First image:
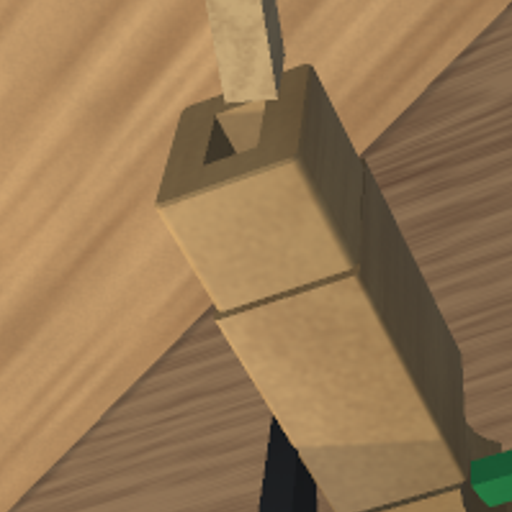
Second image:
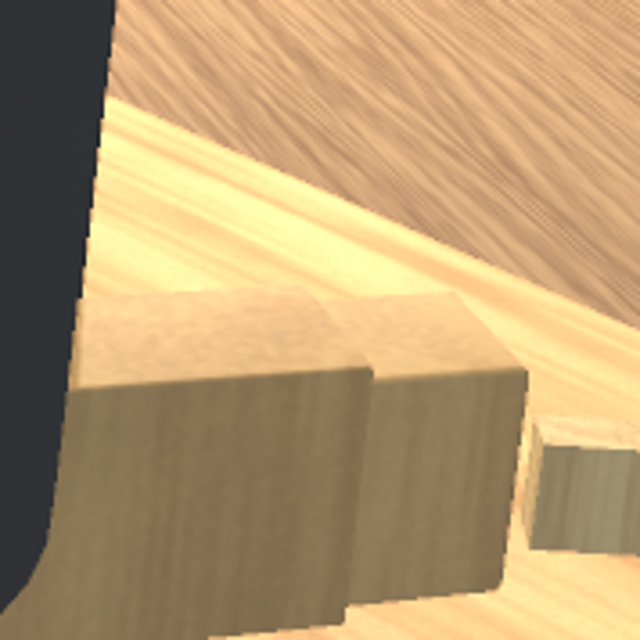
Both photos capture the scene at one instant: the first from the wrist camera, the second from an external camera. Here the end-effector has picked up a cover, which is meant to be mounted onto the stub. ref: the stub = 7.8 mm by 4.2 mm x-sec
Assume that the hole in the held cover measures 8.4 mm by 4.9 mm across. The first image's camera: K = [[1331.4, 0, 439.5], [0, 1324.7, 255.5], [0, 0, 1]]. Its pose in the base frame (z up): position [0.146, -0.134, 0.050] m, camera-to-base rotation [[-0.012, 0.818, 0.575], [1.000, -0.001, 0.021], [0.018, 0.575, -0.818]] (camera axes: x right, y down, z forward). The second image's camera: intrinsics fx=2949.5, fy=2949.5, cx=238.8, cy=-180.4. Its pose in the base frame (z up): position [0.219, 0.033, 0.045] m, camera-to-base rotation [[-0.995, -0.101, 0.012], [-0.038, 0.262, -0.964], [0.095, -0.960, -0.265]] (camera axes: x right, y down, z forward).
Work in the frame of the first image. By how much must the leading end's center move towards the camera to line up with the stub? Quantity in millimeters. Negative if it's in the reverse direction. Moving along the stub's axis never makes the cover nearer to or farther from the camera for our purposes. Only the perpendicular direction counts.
-1.5
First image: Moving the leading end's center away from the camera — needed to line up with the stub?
yes
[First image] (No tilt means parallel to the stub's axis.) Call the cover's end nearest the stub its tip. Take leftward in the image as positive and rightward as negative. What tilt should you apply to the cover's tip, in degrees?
-17°
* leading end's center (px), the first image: (235, 130)
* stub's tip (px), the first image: (256, 78)
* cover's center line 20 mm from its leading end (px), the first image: (333, 307)
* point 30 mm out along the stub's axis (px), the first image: (305, 357)
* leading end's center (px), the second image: (477, 438)
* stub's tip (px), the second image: (531, 482)
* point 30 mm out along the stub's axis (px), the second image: (86, 454)
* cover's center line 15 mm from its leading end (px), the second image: (270, 455)
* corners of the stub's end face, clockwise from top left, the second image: (534, 414), (543, 444), (529, 549), (520, 518)
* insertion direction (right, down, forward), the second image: [0.99, 0.08, 0.07]
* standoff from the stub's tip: 3.7 mm
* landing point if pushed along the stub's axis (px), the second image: (530, 441)
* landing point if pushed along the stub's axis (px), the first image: (228, 91)
